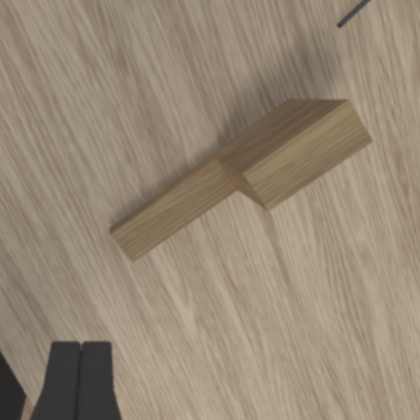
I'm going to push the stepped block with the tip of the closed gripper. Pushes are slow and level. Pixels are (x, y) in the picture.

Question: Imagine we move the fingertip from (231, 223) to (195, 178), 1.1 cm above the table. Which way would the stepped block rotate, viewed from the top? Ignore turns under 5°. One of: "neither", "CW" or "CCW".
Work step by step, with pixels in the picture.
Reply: In the picture, it goes mostly up.
The center of mass is at (251, 165). Projected to the push's height, it's at (243, 161).
The push's line passes left of the center of mass.
Pushing up, left of the center of mass, turns it clockwise.
Answer: CW
